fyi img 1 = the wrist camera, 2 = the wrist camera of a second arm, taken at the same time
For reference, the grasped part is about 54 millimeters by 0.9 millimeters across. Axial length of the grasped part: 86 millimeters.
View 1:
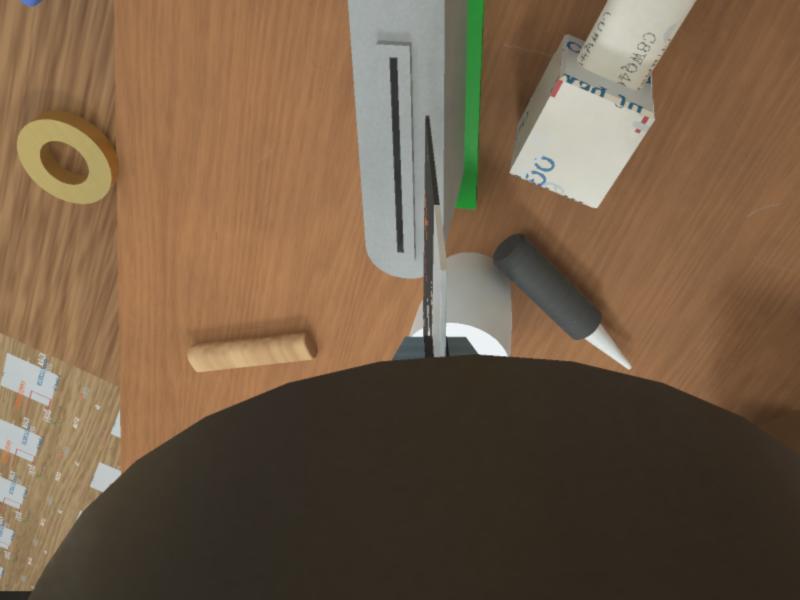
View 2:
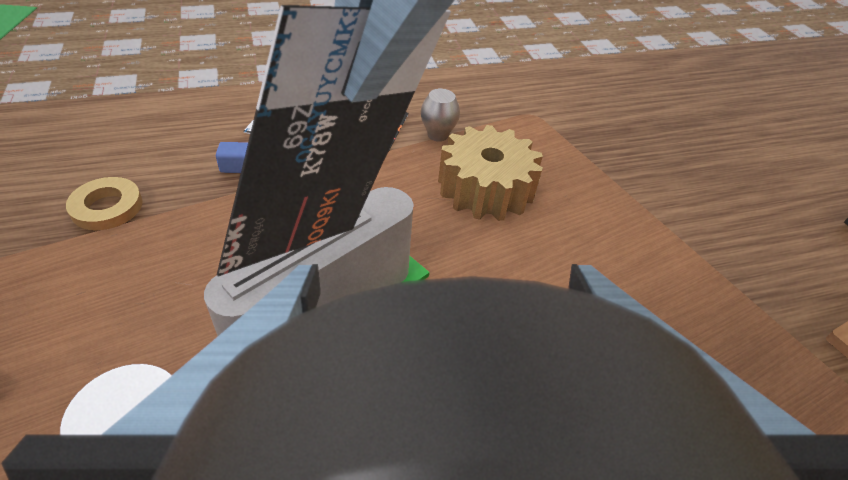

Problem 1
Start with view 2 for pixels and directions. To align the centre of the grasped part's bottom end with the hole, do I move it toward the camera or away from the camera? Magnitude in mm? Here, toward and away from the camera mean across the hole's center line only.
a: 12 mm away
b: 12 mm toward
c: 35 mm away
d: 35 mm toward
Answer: a

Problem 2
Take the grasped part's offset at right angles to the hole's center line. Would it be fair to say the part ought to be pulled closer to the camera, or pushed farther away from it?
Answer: pushed

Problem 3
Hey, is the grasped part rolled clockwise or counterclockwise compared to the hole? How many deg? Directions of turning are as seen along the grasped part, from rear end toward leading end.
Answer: 0 degrees

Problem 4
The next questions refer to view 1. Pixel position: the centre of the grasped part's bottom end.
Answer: x=425, y=228

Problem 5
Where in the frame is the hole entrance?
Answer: x=397, y=163

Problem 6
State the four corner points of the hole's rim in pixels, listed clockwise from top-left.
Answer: x=389, y=59, x=397, y=59, x=403, y=251, x=397, y=250

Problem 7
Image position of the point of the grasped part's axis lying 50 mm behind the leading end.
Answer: x=432, y=326

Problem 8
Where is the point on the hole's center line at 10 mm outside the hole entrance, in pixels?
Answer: x=388, y=186

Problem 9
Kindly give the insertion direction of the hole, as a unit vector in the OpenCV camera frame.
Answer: [0.19, -0.65, 0.73]

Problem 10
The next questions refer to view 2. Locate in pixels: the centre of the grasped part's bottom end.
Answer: x=291, y=250

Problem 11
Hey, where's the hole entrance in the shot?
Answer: x=301, y=248

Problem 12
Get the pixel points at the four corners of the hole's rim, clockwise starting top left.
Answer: x=234, y=283, x=357, y=214, x=360, y=217, x=237, y=287

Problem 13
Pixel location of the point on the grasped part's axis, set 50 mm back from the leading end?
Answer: x=334, y=130

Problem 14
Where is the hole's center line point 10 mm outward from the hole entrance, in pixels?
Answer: x=298, y=229

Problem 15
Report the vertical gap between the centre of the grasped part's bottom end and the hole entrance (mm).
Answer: 13 mm

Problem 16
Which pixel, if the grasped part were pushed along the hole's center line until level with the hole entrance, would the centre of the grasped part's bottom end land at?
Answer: x=295, y=275

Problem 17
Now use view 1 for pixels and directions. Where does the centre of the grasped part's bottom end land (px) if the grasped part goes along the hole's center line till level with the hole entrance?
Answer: x=434, y=197
